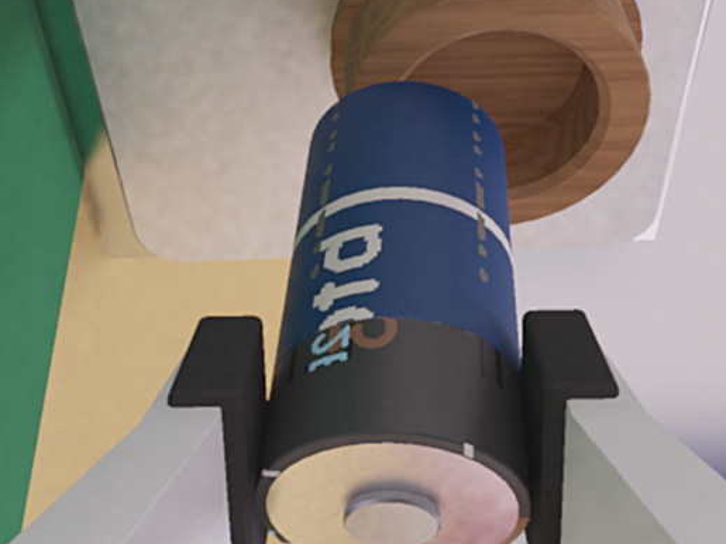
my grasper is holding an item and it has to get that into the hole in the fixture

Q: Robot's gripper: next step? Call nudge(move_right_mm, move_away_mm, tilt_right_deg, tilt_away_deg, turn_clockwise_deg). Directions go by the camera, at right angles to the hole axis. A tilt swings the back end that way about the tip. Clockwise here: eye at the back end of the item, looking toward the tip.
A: nudge(12.7, -2.2, 4, 1, 0)
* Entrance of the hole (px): [497, 122]
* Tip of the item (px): [406, 156]
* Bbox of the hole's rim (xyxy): [394, 36, 601, 196]
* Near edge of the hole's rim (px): [490, 37]
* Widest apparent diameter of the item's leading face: 194 px
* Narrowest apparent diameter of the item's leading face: 145 px
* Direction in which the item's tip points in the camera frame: [0.03, -0.64, 0.77]
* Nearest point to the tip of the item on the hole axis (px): [499, 132]
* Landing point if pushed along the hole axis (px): [405, 146]
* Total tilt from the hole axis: 4 degrees
